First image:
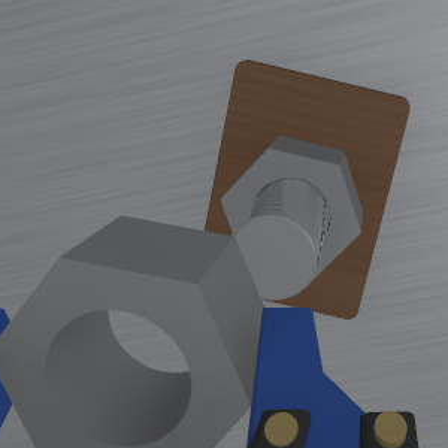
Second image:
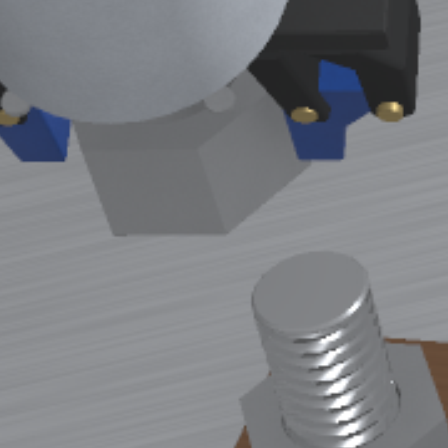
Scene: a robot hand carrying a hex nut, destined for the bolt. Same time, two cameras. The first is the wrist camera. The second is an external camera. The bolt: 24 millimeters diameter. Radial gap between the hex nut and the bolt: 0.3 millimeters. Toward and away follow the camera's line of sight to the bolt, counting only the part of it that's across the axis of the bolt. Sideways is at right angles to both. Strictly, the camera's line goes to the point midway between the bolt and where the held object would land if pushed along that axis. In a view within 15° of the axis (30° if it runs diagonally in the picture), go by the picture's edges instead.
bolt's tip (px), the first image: (271, 259)
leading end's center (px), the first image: (168, 316)
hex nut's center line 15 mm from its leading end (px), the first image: (133, 360)
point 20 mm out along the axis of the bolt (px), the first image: (254, 296)
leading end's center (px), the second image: (200, 167)
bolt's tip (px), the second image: (309, 288)
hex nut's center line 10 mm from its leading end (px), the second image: (186, 126)
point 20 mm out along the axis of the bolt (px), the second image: (288, 210)
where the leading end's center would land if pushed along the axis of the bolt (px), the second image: (236, 290)
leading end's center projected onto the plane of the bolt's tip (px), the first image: (213, 253)

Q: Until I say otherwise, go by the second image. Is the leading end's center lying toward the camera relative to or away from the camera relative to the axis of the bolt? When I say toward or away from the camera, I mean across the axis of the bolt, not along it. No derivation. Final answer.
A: away

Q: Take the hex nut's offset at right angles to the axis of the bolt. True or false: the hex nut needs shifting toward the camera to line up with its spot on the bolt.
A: True
